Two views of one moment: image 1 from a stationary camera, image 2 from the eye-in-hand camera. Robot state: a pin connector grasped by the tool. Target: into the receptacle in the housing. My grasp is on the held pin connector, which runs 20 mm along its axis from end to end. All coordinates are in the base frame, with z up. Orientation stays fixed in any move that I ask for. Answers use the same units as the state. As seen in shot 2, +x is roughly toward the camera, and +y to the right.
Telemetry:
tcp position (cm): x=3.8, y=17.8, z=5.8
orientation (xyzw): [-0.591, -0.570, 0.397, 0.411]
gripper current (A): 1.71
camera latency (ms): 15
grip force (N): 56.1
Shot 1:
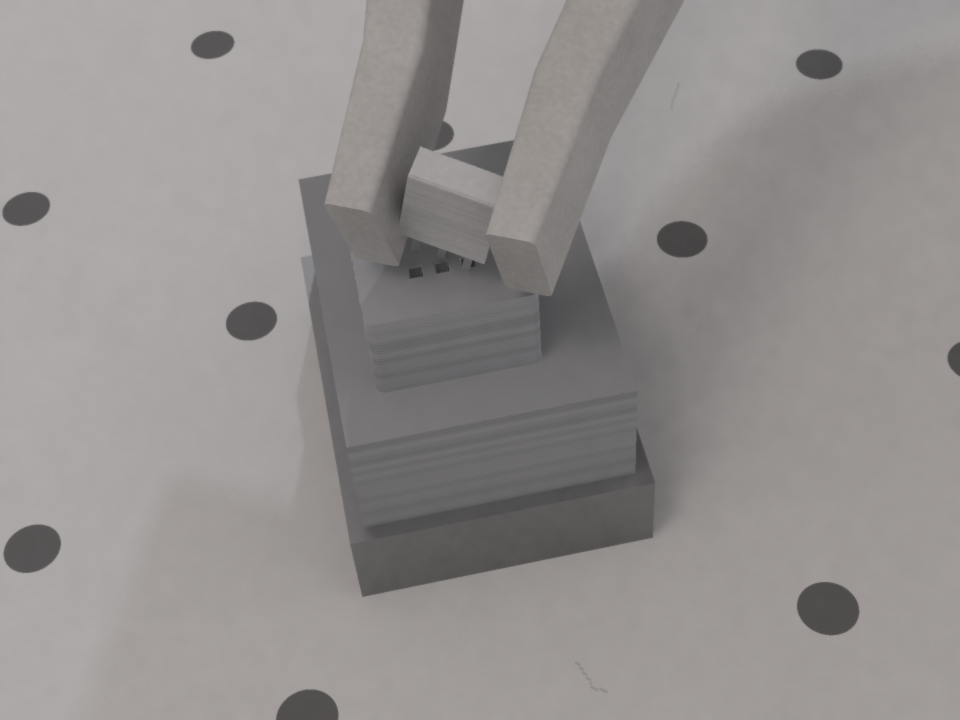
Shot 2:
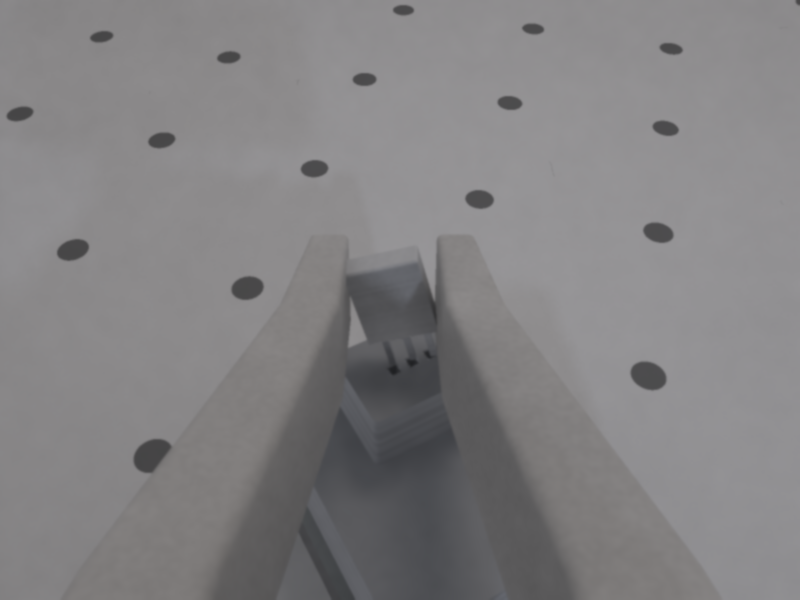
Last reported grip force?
56.1 N
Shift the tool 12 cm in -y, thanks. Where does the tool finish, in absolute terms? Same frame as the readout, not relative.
x=3.8, y=5.8, z=5.8
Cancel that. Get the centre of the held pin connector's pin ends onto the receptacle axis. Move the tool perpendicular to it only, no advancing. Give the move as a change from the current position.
x=0.0, y=0.0, z=0.0
